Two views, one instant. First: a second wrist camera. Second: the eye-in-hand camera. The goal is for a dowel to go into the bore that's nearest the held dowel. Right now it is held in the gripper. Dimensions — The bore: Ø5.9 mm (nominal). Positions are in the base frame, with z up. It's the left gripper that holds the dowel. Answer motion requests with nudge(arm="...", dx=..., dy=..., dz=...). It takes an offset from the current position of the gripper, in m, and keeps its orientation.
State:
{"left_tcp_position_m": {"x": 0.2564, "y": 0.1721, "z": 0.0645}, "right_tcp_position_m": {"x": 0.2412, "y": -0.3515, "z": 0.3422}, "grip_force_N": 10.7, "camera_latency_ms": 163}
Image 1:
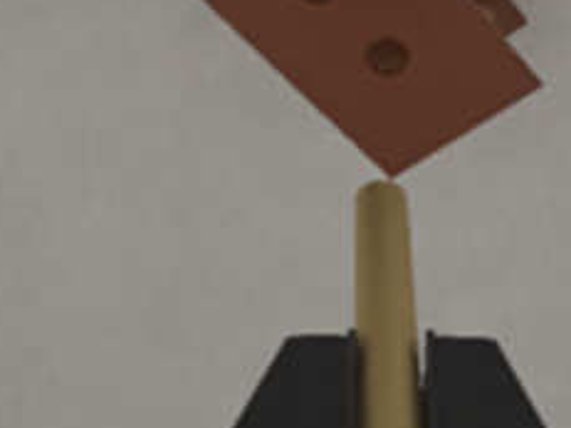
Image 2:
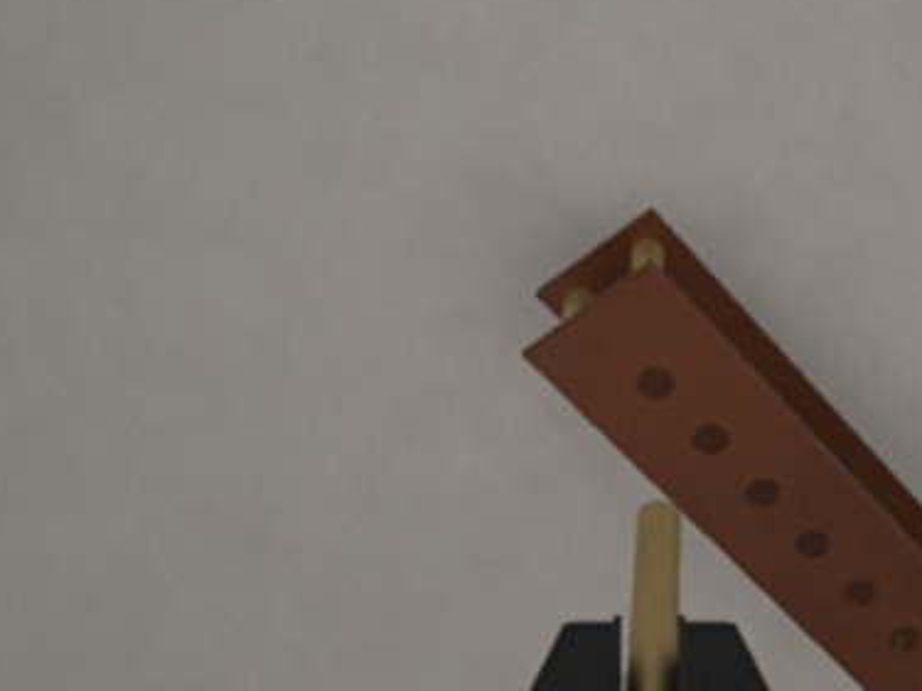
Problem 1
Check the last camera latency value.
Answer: 163 ms

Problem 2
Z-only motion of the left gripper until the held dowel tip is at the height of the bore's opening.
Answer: nudge(arm="left", dx=0.0000, dy=0.0000, dz=-0.0267)

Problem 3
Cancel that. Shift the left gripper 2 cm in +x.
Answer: nudge(arm="left", dx=0.0200, dy=0.0000, dz=0.0000)
